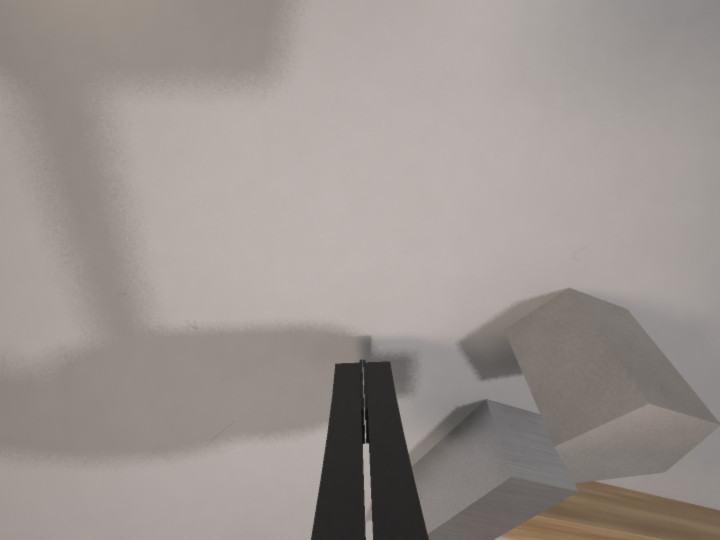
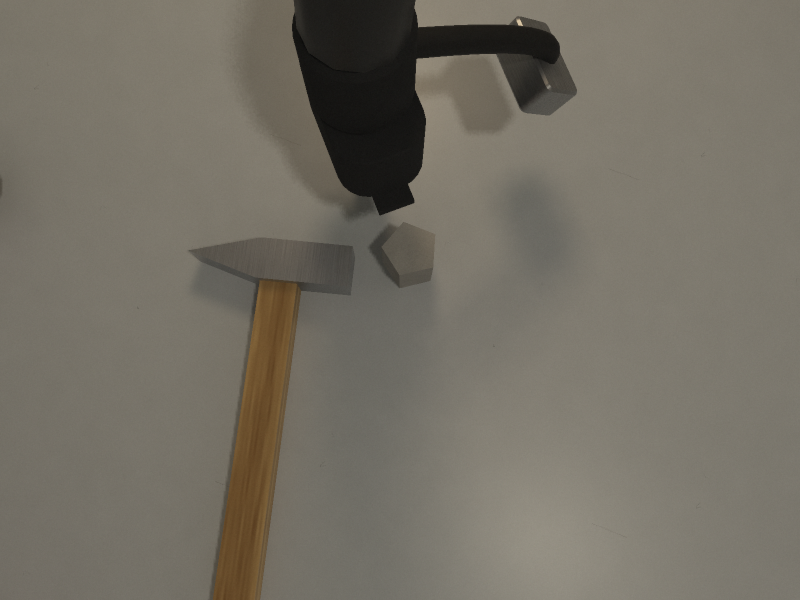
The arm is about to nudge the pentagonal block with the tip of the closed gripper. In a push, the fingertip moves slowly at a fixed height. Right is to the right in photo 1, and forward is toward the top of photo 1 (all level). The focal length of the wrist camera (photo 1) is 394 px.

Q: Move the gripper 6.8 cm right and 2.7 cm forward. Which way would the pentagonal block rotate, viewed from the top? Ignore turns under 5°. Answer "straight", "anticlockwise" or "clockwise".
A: clockwise
